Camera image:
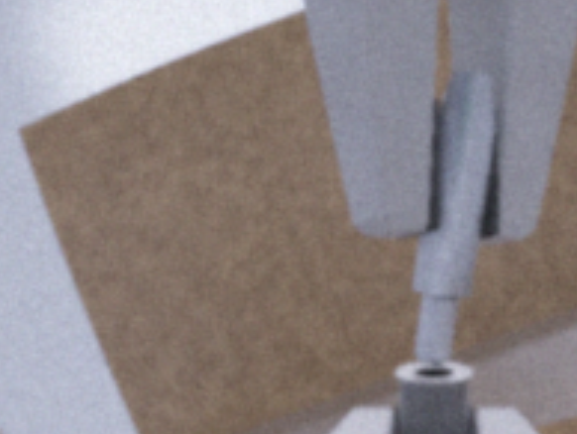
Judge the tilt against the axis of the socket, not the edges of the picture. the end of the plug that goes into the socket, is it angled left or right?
left
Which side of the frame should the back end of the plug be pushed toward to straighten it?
Left
